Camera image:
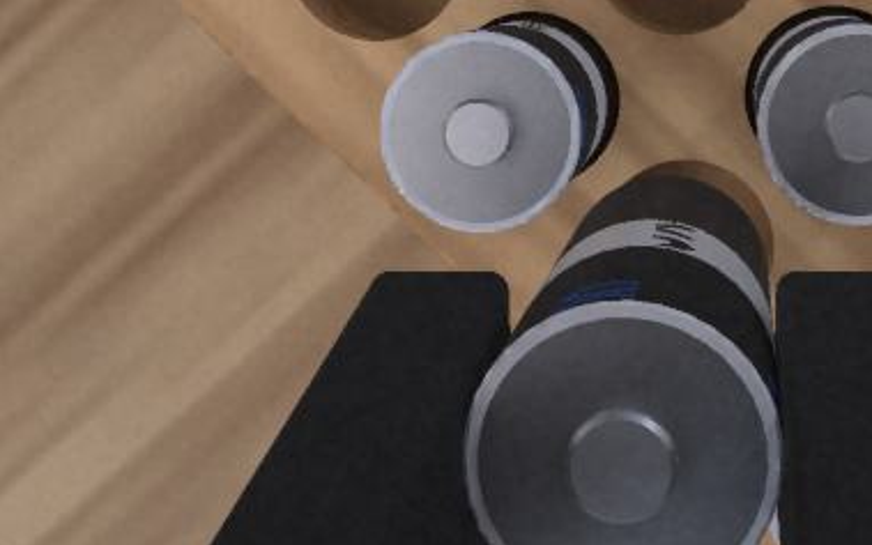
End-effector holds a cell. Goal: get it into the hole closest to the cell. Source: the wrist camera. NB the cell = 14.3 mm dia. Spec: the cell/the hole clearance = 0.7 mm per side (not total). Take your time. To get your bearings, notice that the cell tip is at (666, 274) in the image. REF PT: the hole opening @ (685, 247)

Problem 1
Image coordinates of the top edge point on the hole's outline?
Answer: (685, 159)

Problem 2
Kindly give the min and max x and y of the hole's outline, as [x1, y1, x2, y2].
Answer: [597, 160, 773, 334]

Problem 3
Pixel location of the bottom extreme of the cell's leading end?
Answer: (667, 374)

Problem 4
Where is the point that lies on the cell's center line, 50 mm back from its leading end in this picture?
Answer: (622, 461)

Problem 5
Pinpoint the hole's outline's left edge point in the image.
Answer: (597, 247)

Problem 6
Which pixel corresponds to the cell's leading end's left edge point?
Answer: (566, 274)

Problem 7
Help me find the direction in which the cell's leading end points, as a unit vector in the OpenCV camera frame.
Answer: [0.00, -0.07, 1.00]

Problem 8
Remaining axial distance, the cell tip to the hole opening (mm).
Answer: Unclear when looking along the axis: roughly 29 to 47 mm. A side view would settle it.

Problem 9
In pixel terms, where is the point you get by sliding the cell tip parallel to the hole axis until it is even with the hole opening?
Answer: (680, 213)

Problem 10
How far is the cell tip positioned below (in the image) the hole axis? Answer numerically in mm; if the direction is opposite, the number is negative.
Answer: -3.0

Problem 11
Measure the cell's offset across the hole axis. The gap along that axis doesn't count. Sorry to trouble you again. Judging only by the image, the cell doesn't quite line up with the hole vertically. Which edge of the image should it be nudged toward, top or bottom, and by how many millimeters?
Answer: Bottom, 3.0 mm

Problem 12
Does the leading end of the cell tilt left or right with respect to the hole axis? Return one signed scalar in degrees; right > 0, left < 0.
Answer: 0

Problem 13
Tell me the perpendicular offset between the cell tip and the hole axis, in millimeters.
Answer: 3.1 mm
